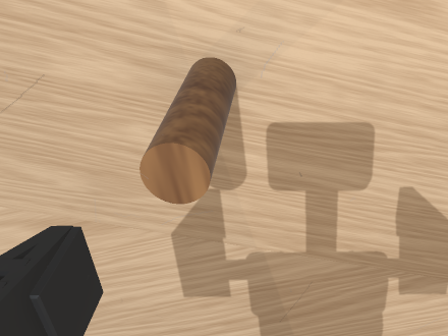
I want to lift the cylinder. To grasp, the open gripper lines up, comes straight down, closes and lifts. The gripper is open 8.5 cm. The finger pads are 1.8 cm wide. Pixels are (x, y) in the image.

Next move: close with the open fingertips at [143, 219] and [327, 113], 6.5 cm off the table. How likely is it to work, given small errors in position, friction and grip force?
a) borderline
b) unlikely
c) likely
a
